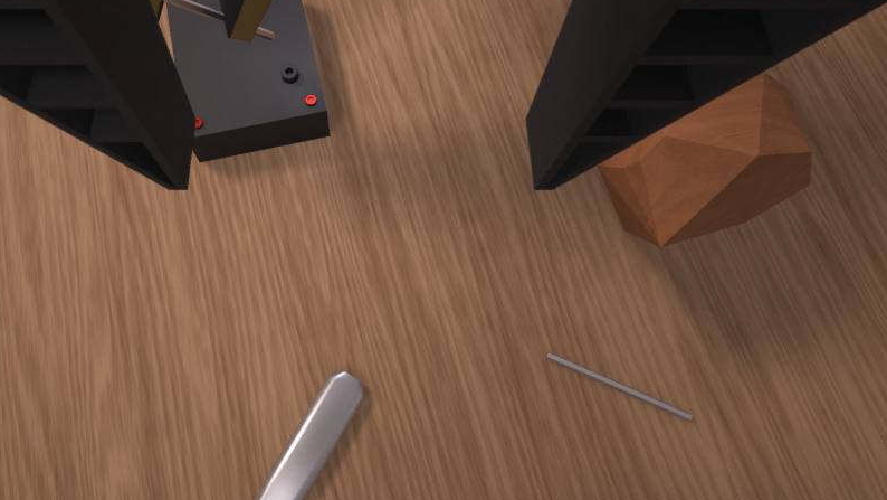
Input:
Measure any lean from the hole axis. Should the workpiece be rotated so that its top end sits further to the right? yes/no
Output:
yes
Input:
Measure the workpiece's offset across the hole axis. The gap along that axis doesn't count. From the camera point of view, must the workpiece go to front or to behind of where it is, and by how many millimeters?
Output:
To front, 6.1 mm
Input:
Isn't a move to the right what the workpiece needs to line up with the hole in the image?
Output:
Yes
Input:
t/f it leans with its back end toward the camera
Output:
true
